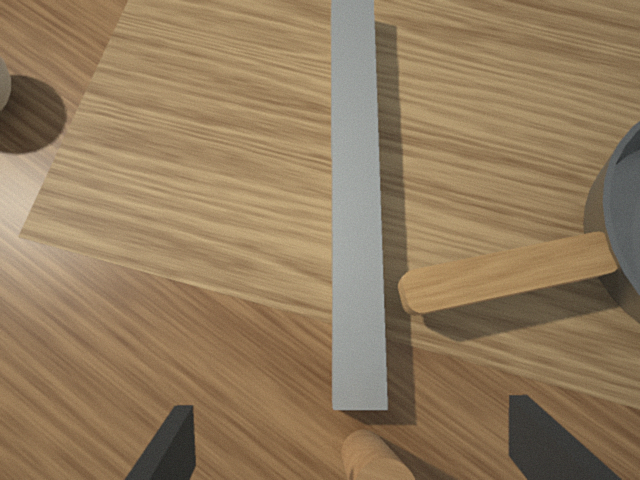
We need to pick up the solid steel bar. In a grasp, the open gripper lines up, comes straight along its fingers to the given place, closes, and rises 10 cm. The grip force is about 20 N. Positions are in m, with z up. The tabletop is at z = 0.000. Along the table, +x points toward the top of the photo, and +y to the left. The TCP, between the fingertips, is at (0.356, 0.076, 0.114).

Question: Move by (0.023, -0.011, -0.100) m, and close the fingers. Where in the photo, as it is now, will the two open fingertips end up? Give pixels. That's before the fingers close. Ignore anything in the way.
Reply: (269, 357) and (446, 352)

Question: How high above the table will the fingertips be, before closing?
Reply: 0.014 m

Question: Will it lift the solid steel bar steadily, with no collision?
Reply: No

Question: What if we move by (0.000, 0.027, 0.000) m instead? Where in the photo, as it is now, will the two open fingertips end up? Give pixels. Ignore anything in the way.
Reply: (103, 433) and (416, 423)

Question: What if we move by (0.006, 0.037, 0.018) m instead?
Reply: (34, 420) and (390, 409)

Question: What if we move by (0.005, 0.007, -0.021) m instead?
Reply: (191, 409) and (460, 400)

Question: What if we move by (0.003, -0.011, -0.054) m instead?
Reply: (255, 407) and (479, 400)
